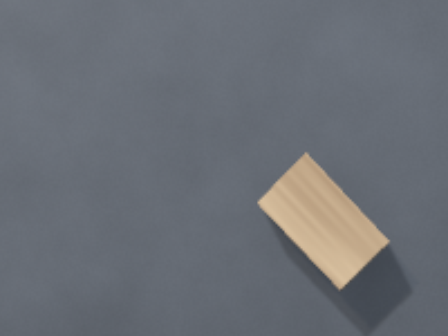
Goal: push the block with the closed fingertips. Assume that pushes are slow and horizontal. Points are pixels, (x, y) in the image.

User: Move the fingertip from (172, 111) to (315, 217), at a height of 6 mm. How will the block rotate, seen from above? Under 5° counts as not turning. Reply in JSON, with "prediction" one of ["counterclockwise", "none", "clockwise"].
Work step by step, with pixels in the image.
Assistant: In the image, it goes mostly right.
The center of mass is at (324, 223).
The push's line passes through the center of mass.
Pushing right, through the center of mass, slides it with almost no turn.
Answer: {"prediction": "none"}
